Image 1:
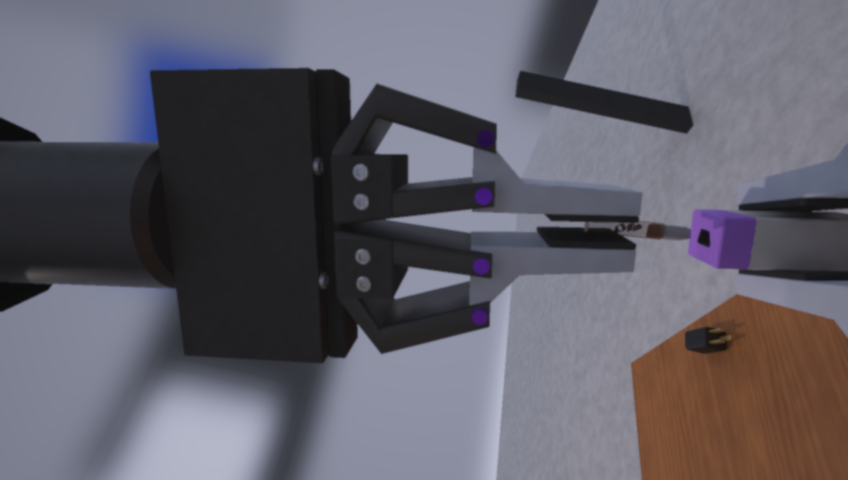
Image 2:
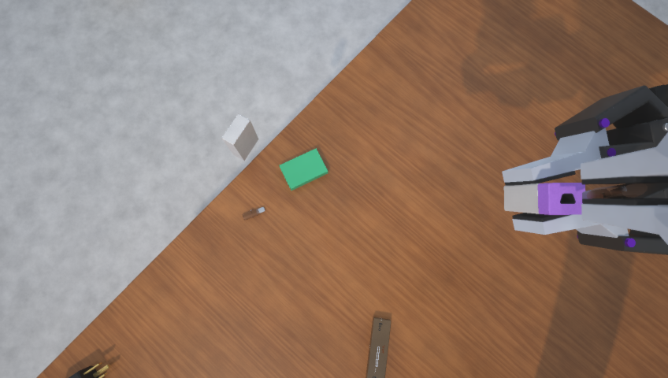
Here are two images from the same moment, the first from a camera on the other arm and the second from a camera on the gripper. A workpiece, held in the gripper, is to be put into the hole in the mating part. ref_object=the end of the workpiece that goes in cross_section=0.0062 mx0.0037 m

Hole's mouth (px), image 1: (704, 237)
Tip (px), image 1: (688, 234)
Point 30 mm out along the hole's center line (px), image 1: (598, 235)
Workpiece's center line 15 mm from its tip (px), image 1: (631, 228)
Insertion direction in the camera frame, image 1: [1.00, 0.02, -0.10]
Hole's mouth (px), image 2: (567, 198)
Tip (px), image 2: (586, 195)
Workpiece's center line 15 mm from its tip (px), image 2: (610, 192)
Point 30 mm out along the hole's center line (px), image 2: (625, 199)
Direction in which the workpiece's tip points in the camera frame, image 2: [0.12, 0.08, 0.99]
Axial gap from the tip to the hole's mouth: 6.4 mm
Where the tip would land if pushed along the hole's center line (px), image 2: (576, 195)
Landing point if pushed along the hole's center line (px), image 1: (712, 234)

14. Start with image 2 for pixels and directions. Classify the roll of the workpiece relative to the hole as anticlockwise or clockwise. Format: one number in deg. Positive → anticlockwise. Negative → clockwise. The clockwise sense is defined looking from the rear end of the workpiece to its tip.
16

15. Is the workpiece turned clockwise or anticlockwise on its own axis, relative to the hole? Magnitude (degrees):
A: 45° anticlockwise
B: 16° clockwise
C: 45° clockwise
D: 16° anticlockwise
D

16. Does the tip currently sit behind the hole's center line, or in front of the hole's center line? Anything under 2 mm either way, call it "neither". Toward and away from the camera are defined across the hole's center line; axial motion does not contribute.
Behind

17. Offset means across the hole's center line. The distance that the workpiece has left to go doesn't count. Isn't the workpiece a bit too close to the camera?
No

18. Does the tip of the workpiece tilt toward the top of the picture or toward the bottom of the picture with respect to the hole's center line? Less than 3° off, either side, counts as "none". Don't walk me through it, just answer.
Down

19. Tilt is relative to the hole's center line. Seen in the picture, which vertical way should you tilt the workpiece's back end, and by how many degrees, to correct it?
Down, 4°

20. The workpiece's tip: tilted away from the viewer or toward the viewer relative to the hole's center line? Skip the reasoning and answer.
Away

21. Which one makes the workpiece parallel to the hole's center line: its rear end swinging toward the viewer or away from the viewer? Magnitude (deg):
Away, 8°

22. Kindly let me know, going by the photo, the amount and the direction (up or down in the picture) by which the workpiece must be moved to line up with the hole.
Down, 1.7 mm

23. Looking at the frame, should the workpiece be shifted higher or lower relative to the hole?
Lower

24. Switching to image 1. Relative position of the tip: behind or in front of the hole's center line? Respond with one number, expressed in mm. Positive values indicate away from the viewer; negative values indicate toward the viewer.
-4.0

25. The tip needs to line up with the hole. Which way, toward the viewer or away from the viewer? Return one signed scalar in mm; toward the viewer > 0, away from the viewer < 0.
-4.0
